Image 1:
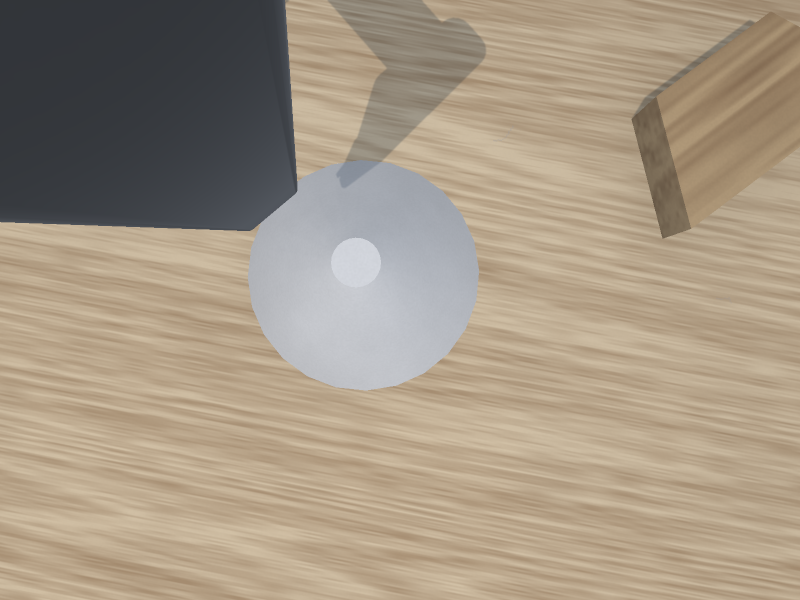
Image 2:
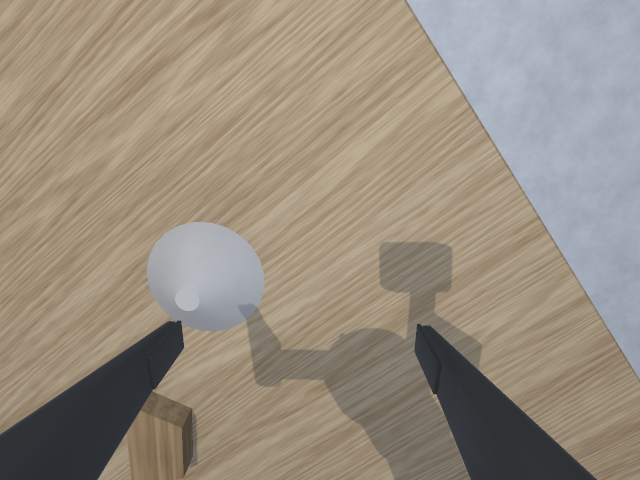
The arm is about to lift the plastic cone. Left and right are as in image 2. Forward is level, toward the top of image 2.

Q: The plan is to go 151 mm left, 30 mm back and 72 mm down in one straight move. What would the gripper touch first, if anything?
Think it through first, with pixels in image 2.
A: Path of the gripper's tip: [299, 335] to [91, 316]
Height above the table: 82 mm to 10 mm
After 132 mm, a finger hits the plastic cone at [207, 311].
Answer: The plastic cone
